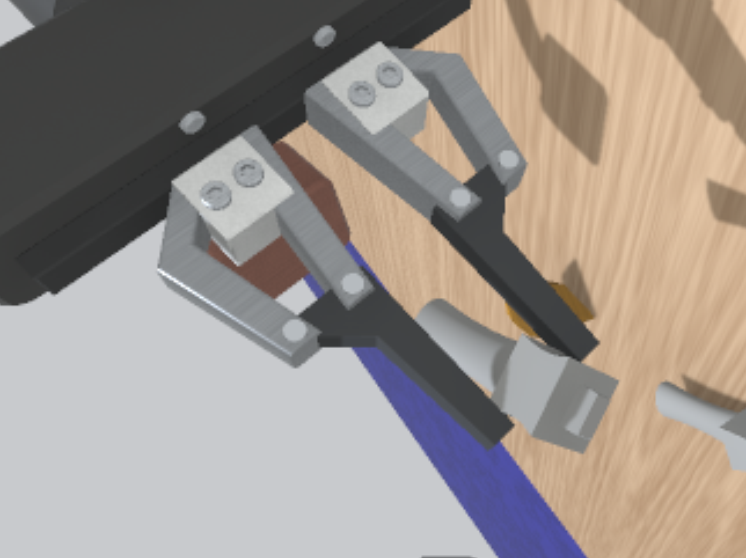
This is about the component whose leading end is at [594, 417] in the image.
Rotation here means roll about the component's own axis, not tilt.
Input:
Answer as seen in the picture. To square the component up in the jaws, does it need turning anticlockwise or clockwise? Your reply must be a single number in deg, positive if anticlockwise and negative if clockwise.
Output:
-28
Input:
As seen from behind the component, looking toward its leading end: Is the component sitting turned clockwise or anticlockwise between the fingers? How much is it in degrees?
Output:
28° clockwise
